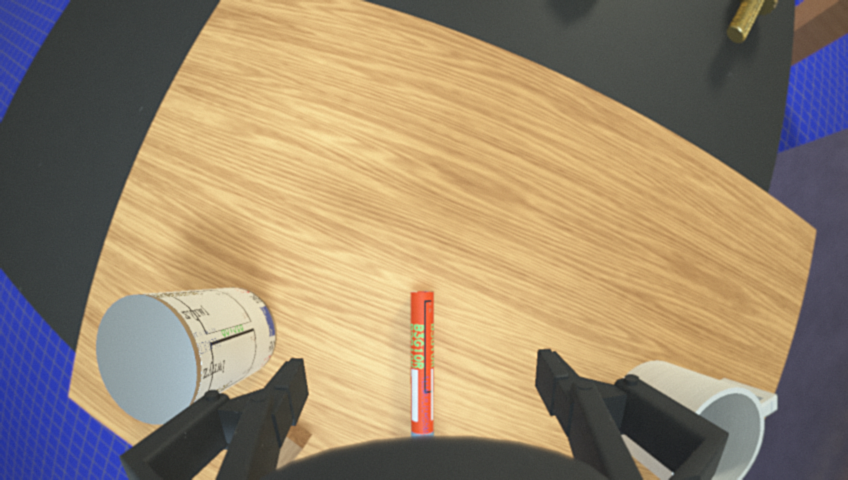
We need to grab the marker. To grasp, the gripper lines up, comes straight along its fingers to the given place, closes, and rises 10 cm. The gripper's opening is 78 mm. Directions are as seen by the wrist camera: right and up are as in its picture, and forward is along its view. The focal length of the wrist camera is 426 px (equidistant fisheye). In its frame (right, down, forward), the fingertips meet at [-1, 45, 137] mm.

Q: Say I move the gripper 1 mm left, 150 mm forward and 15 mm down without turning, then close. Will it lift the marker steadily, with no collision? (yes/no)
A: yes

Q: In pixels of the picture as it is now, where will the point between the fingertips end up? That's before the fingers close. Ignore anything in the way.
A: [421, 327]

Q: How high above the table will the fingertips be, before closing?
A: 9 mm

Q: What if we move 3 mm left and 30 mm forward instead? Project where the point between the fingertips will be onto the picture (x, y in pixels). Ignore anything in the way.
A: [414, 352]

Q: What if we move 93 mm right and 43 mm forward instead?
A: [623, 336]
